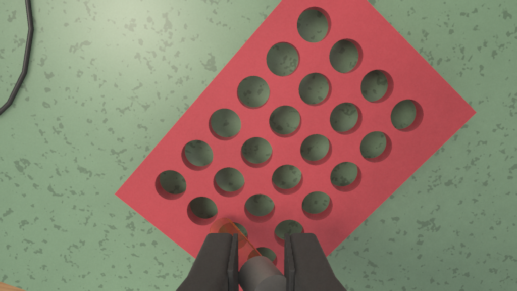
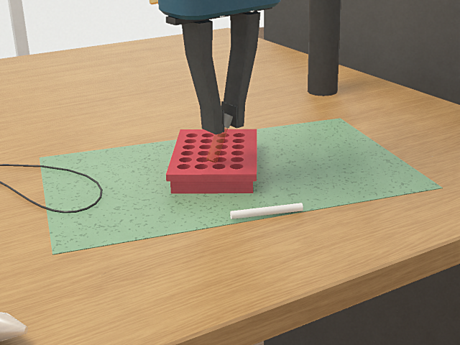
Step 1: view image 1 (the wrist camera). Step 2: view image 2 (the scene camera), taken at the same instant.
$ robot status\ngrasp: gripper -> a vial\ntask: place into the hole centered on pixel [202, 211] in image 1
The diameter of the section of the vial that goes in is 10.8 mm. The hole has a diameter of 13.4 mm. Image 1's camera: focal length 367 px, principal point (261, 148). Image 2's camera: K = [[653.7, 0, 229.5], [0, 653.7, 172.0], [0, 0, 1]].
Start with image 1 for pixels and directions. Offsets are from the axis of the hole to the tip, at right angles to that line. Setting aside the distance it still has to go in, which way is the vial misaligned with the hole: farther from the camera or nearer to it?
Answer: Farther
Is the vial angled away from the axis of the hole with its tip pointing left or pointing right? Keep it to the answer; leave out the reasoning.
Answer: Left
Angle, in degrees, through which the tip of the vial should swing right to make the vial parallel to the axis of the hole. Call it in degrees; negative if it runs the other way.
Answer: 23.5
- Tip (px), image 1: (221, 228)
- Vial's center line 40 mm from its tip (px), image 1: (260, 279)
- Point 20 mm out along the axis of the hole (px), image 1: (193, 231)
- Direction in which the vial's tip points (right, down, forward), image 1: [-0.41, -0.22, 0.88]
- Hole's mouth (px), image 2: (201, 166)
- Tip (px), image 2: (211, 161)
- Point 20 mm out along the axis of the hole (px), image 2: (200, 147)
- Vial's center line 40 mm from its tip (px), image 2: (224, 122)
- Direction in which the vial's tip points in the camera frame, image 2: [-0.31, 0.94, 0.14]
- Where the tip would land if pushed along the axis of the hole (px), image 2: (211, 165)
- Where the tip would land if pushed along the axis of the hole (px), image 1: (222, 223)
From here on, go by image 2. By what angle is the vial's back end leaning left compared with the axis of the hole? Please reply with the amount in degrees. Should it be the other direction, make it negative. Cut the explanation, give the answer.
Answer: -19.9
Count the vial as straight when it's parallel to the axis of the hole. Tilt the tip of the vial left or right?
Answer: Right
